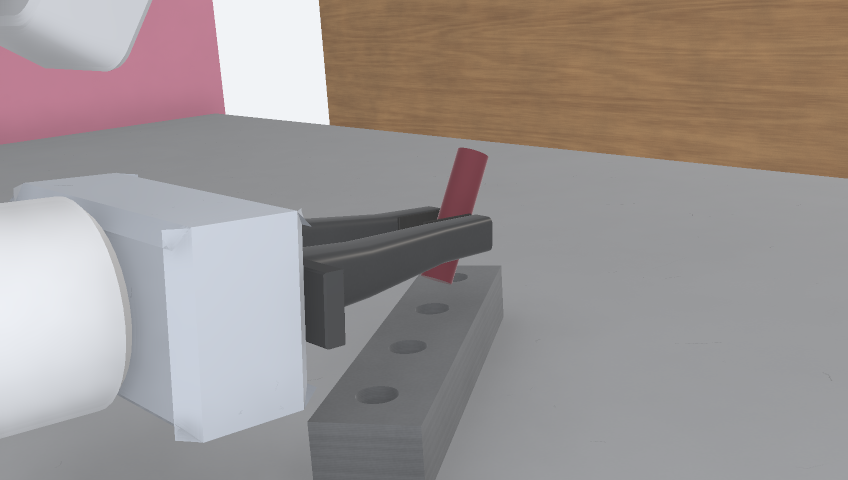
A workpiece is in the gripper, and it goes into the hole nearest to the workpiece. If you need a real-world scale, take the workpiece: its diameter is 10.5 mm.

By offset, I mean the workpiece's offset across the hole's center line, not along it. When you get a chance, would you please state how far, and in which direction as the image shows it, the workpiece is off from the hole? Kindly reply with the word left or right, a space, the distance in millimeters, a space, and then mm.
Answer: right 1.8 mm
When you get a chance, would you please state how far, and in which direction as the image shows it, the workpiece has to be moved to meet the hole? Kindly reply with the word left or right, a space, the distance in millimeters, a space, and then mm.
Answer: left 1.8 mm
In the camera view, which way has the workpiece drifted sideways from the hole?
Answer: To the right
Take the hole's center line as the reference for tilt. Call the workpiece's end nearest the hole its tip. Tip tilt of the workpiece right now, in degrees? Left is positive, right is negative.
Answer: +20°
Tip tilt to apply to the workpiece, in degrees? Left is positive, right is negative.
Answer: -20°
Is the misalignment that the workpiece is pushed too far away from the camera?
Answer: Yes
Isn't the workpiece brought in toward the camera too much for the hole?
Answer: No
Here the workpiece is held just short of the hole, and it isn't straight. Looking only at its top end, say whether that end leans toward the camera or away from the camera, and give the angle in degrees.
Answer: Away from the camera, 21°
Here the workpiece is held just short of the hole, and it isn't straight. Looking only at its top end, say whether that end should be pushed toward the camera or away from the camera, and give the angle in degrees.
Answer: Toward the camera, 21°
